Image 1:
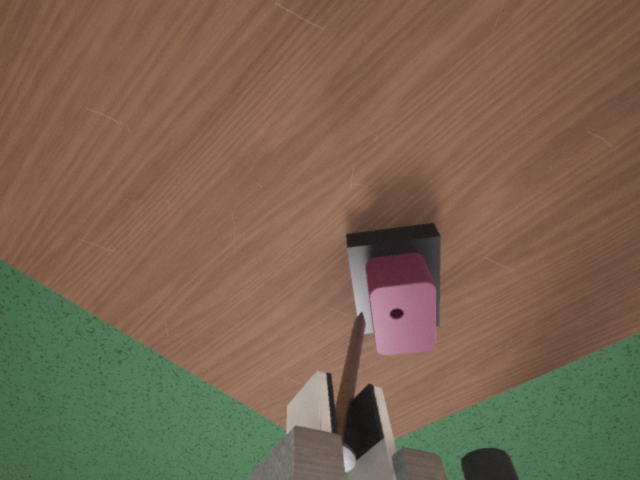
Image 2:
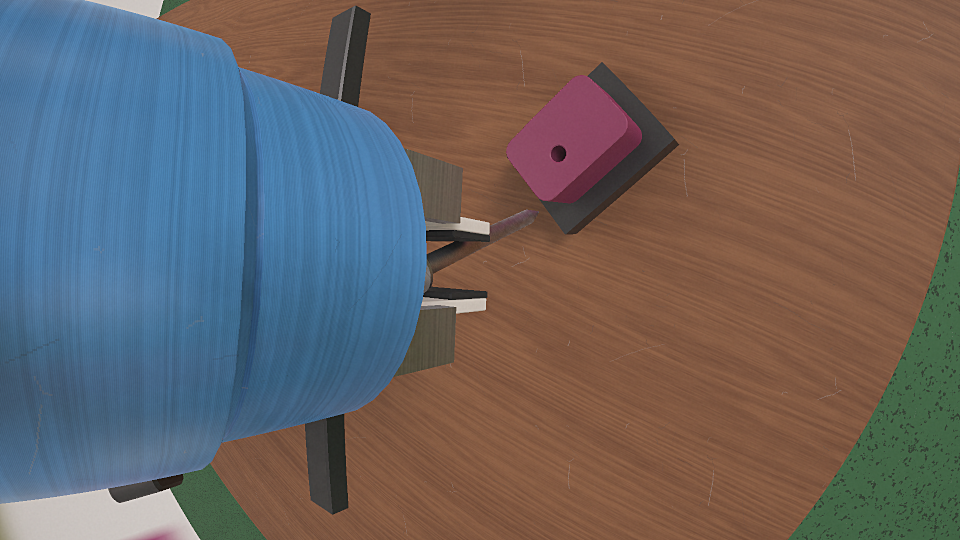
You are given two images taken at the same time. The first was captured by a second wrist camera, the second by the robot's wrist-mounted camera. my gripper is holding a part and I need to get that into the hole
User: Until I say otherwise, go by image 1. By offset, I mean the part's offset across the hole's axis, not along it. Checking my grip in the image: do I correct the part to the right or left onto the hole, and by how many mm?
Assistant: Right, 18 mm

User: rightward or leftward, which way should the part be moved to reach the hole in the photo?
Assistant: rightward

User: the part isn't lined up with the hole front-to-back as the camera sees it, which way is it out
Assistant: forward, toward the camera

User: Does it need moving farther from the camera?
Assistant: Yes.

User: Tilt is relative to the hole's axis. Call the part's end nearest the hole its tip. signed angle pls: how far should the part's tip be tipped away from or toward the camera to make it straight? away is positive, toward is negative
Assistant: -10°

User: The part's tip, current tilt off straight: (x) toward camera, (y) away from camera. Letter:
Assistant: y

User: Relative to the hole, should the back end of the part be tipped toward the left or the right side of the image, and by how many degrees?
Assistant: Toward the right side, 9 degrees

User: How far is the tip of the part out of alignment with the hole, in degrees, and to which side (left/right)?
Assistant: 9 degrees, right

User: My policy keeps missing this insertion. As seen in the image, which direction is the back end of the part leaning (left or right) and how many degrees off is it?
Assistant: Left, 9 degrees
